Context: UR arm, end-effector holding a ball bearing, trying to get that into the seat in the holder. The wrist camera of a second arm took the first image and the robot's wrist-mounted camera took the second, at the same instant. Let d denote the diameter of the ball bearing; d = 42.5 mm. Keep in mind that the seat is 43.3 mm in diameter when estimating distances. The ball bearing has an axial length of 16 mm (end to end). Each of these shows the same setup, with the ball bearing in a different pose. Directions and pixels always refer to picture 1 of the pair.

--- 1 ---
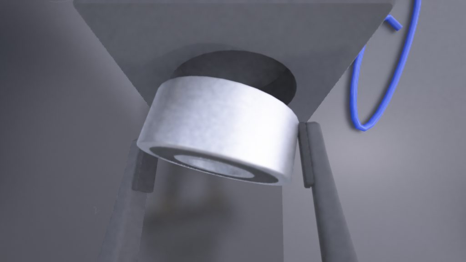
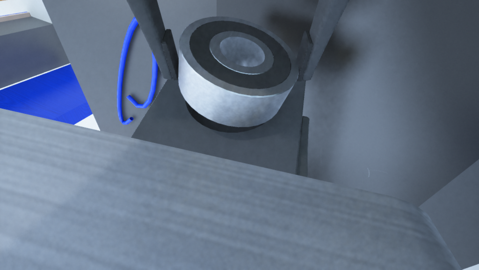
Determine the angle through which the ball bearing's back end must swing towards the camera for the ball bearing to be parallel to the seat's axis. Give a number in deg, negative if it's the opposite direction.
4.4
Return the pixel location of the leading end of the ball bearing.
(227, 117)
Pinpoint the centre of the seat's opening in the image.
(232, 96)

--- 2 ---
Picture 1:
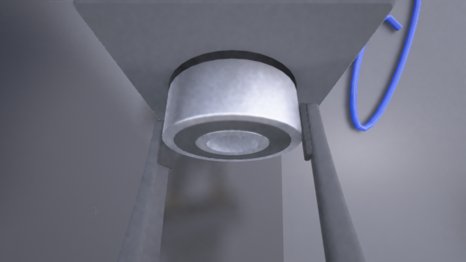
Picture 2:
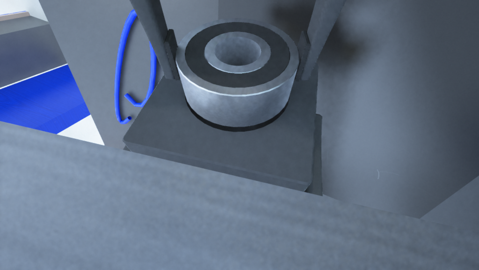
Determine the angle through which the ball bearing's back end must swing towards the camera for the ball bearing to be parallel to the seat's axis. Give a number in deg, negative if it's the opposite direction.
0.0
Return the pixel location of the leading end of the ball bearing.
(232, 102)
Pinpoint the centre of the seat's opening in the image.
(232, 96)

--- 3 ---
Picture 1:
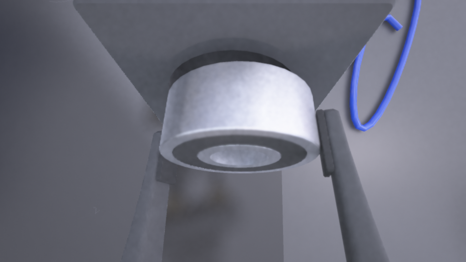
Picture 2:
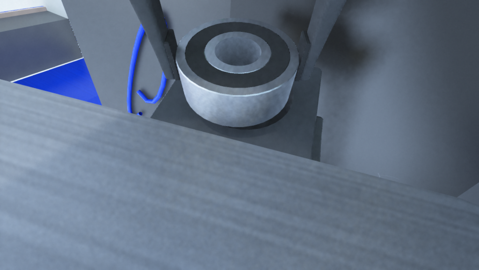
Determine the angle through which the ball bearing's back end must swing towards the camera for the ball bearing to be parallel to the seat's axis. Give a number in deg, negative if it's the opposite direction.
0.2
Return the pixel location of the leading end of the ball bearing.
(239, 109)
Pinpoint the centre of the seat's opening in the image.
(232, 96)

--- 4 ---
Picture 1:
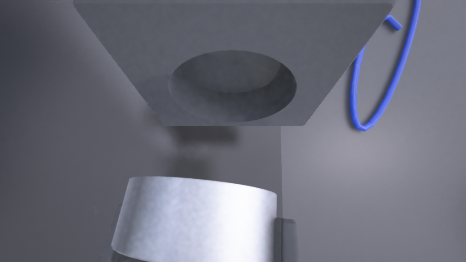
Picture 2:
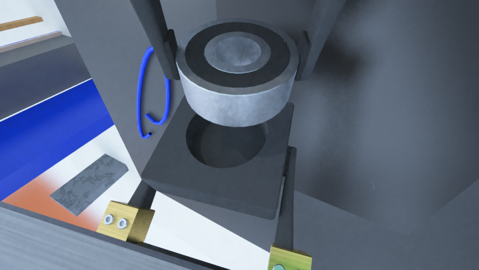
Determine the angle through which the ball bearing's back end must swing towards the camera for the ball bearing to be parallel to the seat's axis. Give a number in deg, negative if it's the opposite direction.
1.6
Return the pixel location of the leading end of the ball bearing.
(205, 189)
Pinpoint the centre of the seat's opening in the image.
(232, 96)
